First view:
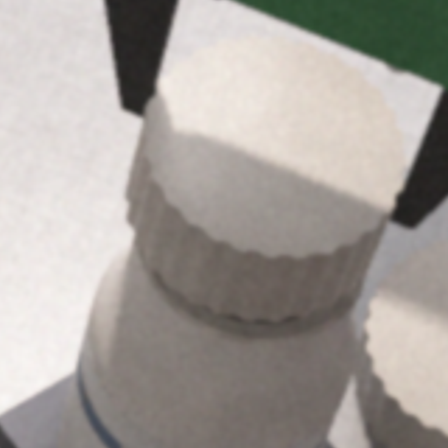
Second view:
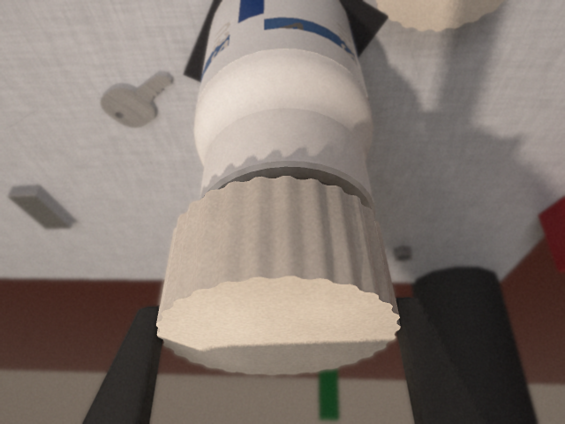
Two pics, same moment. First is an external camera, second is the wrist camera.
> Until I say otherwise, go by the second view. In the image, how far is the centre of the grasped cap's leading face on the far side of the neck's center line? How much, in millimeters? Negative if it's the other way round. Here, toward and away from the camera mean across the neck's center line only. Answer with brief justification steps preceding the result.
The second view: leading end at x=277, y=247, neck at x=286, y=227
The first view: leading end at x=252, y=210, neck at x=254, y=241
Let g be the gap along the axis, d the offset away from the second view's camera, and s the offset to the right in the second view
s ≈ -2.4 mm
In the second view it looks 4.9 mm out along the axis: 0.8 g + 0.6 d + 0.01 s = 4.9
In the first view it looks 5.6 mm out along the axis: 0.56 g - 0.82 d - 0.1 s = 5.6
Solving: g = 7.3 mm, d = -1.5 mm
Answer: -1.5

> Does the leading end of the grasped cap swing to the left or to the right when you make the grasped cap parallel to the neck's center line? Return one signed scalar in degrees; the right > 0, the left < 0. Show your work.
Leading end at x=277, y=247
20 mm back along its center line: x=278, y=323
If it were straight, that would be at x=278, y=323
The difference has a component of 0.2 px to the right
At about 4.59 px/mm, that's 0.2 / 4.59 = 0.0 mm
Its back end leans asin(0.0 / 20) = 0° that way
Answer: 0

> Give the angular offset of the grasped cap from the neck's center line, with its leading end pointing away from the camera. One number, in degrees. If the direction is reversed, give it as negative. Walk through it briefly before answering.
Leading end at x=277, y=247
20 mm back along its center line: x=278, y=323
If it were straight, that would be at x=278, y=323
The difference has a component of 0.3 px nearer to the camera
At about 1.9 px/mm, that's 0.3 / 1.9 = 0.2 mm
Its back end leans asin(0.2 / 20) = 1° that way, so its leading end points further from the camera
Answer: 1
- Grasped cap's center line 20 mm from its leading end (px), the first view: x=271, y=153
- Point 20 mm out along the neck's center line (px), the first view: x=272, y=186
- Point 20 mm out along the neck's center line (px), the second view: x=288, y=296
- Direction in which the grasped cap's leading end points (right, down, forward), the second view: [-0.02, -0.77, 0.63]
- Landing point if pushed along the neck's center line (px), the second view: x=277, y=224
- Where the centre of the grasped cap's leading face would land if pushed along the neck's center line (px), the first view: x=246, y=230
